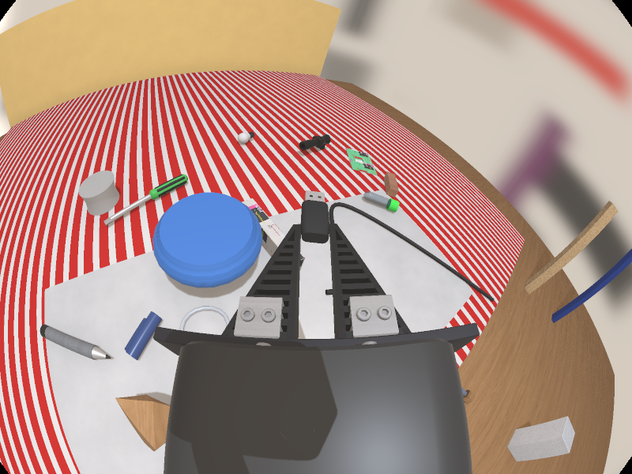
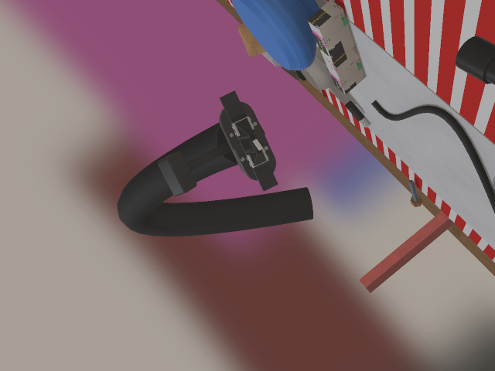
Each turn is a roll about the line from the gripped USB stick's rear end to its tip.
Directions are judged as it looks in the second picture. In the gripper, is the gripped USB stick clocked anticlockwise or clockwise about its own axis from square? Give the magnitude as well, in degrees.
Anticlockwise, 10 degrees
